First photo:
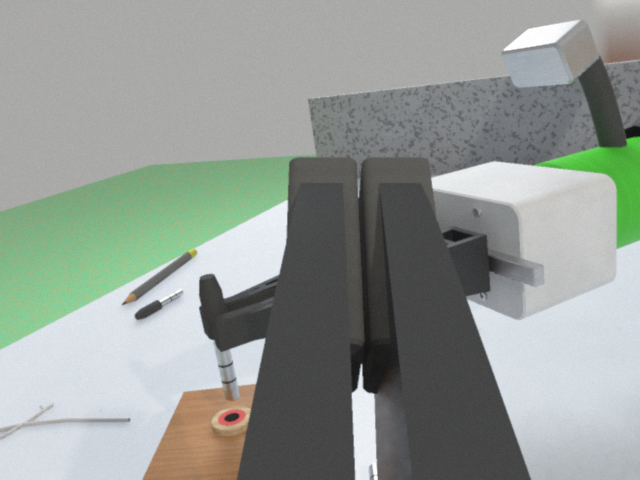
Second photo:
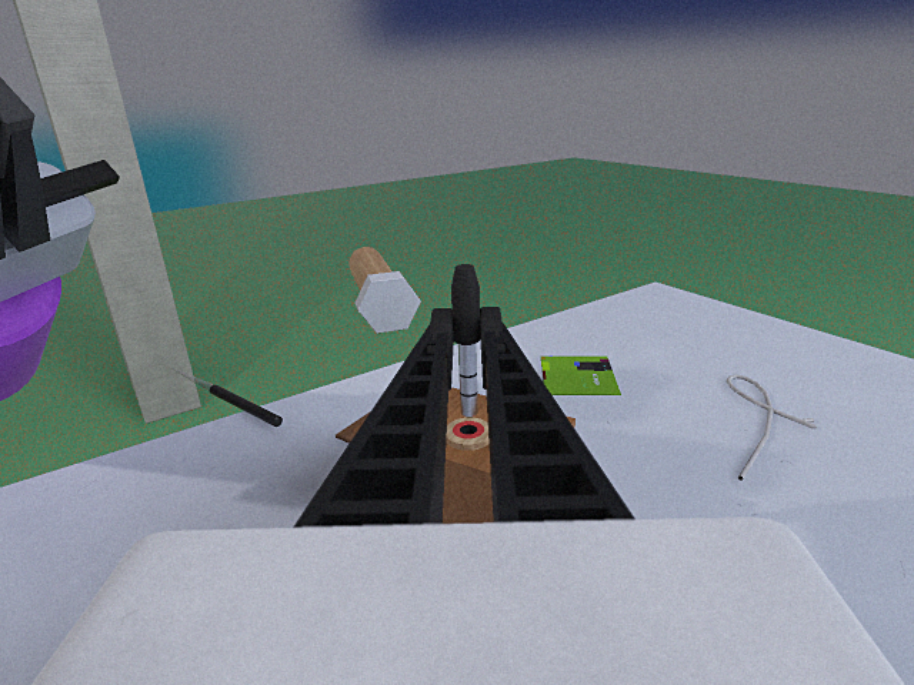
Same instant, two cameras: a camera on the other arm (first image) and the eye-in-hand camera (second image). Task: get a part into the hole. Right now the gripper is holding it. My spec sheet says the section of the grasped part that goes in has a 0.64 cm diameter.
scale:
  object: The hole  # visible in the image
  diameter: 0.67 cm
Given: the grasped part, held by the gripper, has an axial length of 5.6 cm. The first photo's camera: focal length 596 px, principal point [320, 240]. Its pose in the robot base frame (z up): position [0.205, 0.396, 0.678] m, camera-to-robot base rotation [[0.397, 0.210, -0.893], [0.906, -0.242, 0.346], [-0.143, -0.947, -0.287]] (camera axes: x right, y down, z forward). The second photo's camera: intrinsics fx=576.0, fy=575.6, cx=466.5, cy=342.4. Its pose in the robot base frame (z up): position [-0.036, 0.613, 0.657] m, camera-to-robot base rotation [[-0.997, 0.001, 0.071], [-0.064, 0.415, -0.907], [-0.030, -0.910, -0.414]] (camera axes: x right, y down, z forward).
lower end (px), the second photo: [469, 414]
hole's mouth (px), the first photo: [231, 417]
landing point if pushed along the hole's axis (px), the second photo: [470, 432]
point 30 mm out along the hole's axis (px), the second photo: [465, 357]
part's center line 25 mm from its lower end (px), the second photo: [467, 352]
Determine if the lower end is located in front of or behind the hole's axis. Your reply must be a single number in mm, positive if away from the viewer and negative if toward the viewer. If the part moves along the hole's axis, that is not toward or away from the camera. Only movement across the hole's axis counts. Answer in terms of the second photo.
-2
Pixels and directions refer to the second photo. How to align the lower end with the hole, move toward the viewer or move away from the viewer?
away
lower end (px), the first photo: [232, 398]
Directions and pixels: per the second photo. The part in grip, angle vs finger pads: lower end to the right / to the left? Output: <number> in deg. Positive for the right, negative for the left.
0
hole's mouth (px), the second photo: [468, 429]
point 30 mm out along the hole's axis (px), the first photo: [218, 354]
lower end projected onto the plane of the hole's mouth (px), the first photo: [236, 414]
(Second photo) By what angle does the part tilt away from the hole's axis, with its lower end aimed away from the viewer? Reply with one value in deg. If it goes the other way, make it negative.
0
